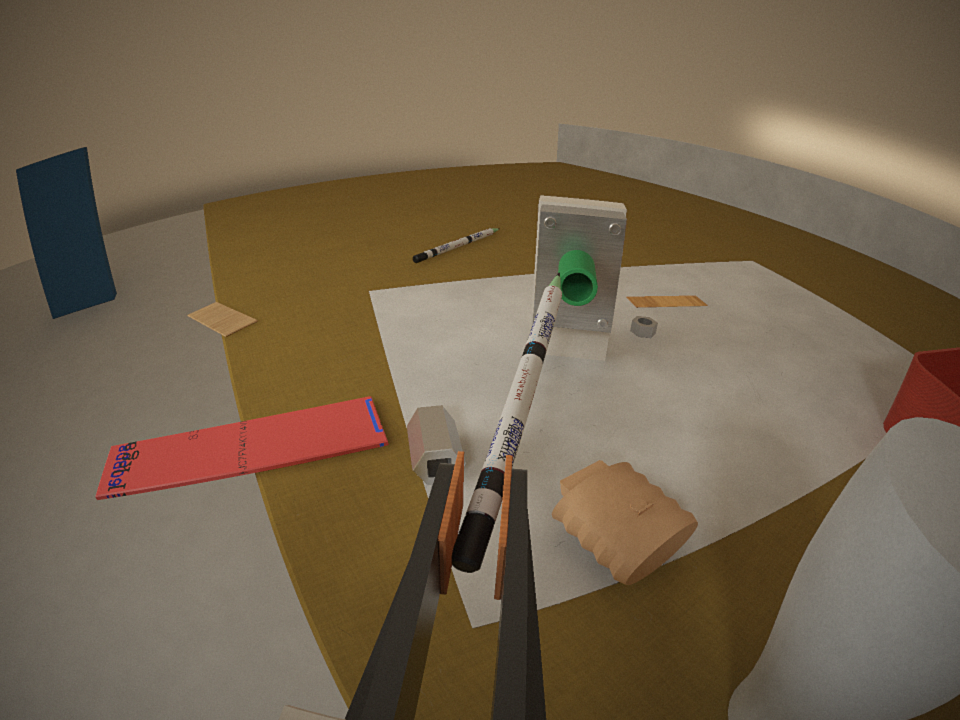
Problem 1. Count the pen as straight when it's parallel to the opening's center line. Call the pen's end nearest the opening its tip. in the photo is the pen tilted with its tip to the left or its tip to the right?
right

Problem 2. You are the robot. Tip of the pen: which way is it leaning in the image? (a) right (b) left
a

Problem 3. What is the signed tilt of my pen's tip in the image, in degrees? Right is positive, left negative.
7°

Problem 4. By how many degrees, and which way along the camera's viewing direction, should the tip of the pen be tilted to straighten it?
9° away from the camera

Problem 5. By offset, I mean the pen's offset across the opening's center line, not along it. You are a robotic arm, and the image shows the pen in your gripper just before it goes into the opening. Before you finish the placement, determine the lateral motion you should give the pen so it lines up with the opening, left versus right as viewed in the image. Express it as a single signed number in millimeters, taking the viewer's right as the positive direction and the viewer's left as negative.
+8.4 mm

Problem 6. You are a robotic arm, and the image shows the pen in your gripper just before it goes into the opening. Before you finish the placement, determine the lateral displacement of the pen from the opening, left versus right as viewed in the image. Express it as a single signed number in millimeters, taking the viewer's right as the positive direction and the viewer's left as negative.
-8.4 mm

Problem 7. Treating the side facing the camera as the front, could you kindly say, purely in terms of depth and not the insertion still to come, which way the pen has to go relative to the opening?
Toward the back

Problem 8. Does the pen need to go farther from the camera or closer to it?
Farther from the camera, by 8.4 mm.

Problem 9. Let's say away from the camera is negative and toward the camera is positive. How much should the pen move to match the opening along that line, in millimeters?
-8.4 mm
